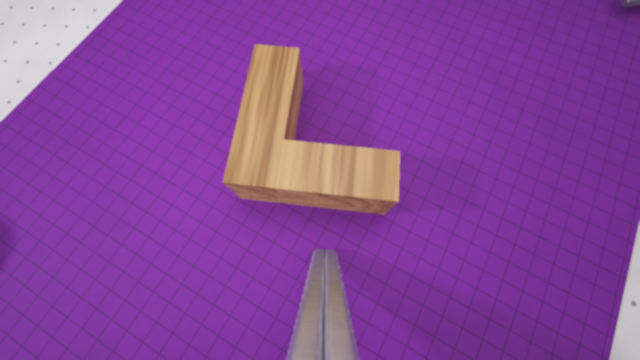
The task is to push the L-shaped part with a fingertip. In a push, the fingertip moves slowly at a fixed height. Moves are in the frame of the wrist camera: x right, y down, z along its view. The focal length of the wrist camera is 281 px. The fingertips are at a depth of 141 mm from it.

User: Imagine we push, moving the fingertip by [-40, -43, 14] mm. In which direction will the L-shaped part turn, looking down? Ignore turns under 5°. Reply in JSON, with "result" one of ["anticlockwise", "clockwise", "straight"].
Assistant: {"result": "clockwise"}

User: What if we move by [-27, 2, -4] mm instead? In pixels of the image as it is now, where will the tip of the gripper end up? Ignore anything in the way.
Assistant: [269, 258]
